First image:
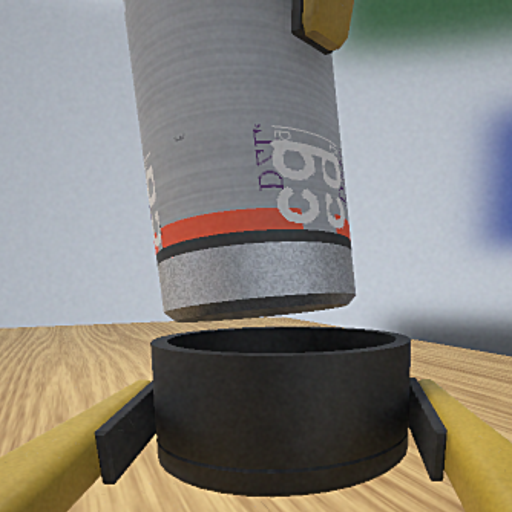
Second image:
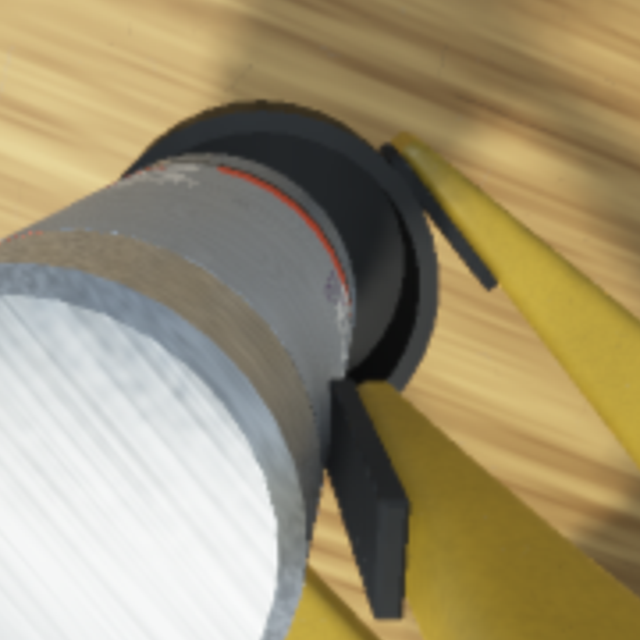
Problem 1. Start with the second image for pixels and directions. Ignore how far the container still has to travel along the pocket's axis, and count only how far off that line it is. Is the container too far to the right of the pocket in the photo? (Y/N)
N

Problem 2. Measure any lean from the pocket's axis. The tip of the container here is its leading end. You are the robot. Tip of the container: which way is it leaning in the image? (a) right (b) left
a

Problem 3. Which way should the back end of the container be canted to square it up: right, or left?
It should be canted right.
